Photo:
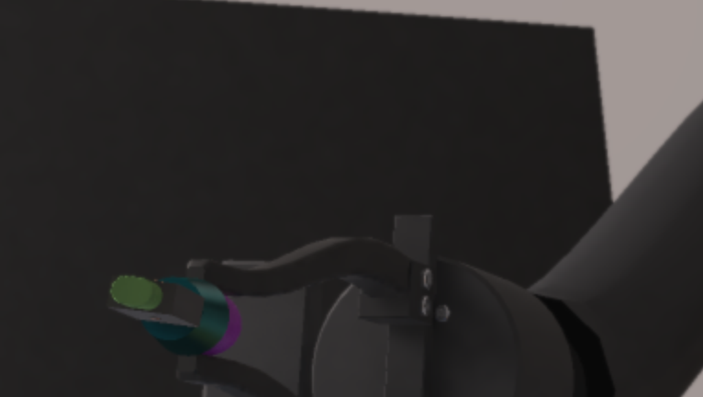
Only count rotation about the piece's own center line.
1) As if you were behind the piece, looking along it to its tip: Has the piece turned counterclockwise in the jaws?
Yes
